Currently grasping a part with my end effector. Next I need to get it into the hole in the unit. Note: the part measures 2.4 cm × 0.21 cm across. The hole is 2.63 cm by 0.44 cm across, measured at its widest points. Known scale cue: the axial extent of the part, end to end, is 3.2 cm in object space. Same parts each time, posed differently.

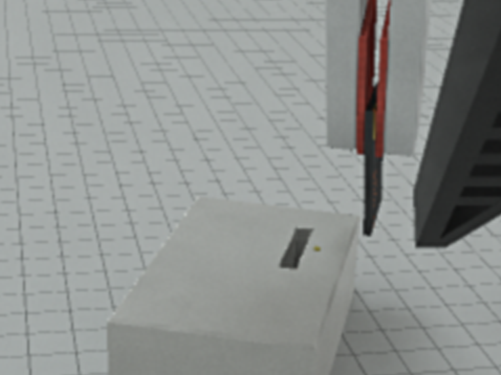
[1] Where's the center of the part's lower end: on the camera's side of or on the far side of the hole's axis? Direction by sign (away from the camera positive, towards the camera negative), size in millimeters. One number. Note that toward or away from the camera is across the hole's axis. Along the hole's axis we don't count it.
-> 3.9

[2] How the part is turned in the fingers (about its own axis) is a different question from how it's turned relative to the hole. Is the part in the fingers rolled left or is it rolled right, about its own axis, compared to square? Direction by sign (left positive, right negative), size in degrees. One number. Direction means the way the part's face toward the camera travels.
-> -0.1

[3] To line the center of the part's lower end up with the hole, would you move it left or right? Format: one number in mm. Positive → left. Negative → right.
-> 18.8

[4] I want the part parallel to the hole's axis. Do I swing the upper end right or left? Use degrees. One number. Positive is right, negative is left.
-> 4.1
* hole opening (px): (296, 247)
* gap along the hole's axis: 8.2 mm

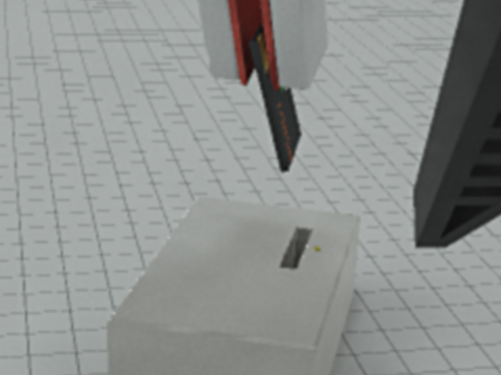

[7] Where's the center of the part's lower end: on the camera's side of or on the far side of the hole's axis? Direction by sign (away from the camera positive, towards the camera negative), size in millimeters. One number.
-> 1.4

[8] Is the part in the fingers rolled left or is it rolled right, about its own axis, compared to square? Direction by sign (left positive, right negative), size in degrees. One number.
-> -9.7

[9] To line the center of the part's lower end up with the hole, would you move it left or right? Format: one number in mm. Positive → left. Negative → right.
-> -2.6

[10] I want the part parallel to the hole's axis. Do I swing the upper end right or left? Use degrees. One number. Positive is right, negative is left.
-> 15.6
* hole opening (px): (296, 247)
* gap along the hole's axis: 24.5 mm

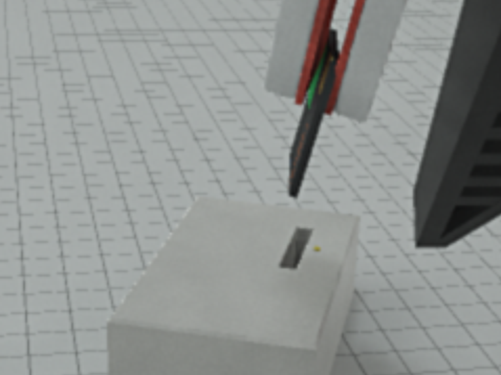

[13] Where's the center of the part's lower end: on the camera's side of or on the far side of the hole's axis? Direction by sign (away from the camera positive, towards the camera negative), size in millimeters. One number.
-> -19.1

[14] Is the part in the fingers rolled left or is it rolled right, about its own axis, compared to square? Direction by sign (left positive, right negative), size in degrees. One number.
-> -10.3

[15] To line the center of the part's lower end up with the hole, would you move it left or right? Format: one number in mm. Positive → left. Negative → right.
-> -1.9

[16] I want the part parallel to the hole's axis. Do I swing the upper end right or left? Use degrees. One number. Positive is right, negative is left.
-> -13.0
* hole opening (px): (296, 247)
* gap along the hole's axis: 26.1 mm

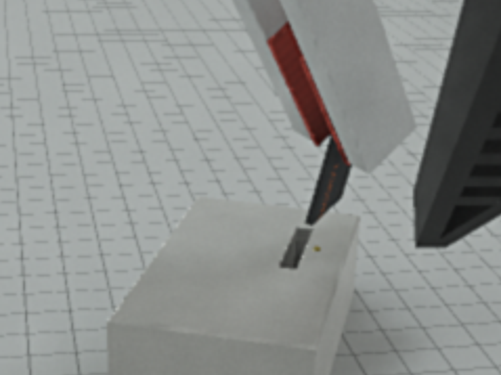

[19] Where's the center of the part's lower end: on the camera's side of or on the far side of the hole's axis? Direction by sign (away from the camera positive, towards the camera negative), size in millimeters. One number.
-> 2.9

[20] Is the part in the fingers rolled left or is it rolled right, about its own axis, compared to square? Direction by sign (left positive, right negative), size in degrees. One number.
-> -27.3

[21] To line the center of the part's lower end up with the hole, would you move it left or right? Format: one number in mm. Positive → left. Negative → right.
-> 6.3

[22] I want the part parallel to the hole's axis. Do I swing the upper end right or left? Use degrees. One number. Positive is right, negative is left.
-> -11.6
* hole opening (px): (296, 247)
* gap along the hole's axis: 9.3 mm

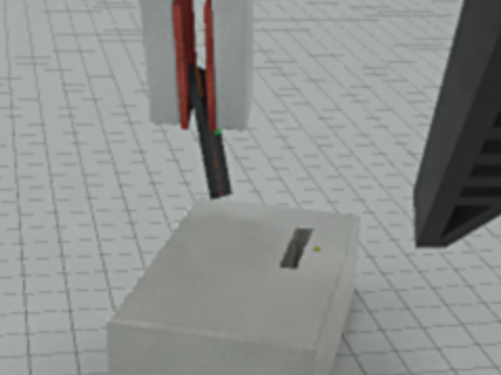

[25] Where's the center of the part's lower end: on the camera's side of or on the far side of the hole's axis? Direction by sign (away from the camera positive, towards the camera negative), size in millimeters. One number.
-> -1.1

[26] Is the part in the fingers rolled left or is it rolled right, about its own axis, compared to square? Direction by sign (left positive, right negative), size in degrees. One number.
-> 2.4

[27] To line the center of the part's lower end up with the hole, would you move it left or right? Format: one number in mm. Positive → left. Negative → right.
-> -19.4

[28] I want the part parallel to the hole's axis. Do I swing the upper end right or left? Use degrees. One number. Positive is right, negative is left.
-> 12.6
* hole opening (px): (296, 247)
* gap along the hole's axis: 13.1 mm

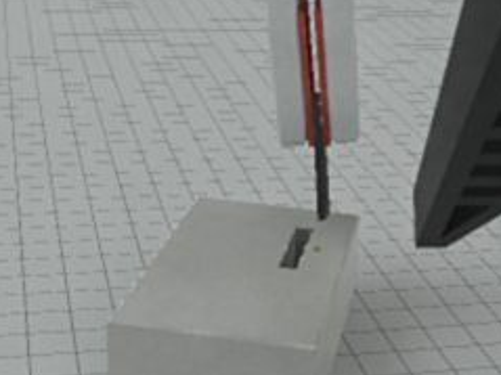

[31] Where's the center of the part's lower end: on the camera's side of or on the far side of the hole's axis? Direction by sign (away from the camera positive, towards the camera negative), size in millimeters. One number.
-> 11.6

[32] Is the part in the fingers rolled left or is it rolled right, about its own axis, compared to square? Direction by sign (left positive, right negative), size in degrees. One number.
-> 0.0

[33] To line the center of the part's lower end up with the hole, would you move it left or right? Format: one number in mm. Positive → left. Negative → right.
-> 6.6

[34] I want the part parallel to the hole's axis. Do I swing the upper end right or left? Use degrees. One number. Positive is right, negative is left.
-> 6.7
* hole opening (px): (296, 247)
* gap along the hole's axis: 4.1 mm

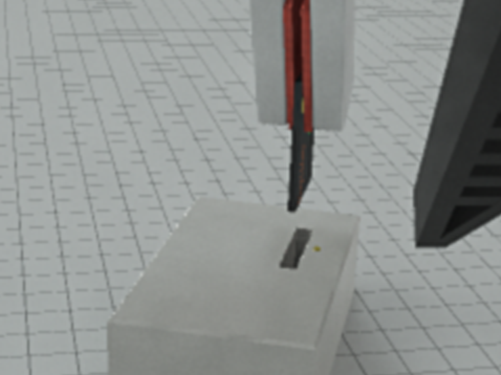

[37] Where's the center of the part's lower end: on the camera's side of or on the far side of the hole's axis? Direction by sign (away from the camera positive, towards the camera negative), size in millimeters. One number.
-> 0.0

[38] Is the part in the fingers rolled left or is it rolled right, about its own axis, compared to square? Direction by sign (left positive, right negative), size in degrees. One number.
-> 0.0

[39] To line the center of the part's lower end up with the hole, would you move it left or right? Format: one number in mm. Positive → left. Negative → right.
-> 0.0

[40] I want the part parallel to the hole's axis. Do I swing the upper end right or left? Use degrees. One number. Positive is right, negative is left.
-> 0.0
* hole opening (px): (296, 247)
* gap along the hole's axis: 14.1 mm
